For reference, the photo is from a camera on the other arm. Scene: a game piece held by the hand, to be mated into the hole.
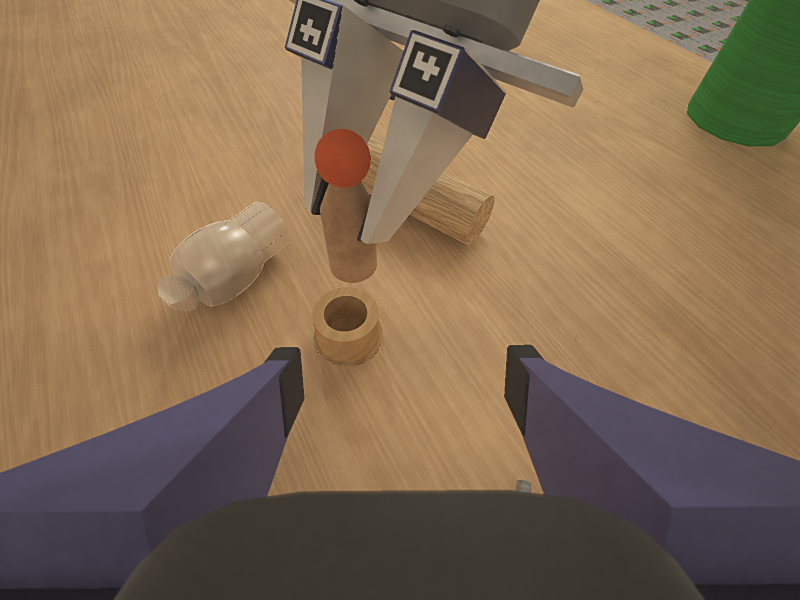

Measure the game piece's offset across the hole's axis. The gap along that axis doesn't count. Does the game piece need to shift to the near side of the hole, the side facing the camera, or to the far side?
near

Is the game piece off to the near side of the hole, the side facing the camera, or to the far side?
far

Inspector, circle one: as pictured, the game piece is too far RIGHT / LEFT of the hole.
Right

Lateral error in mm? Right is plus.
6 mm
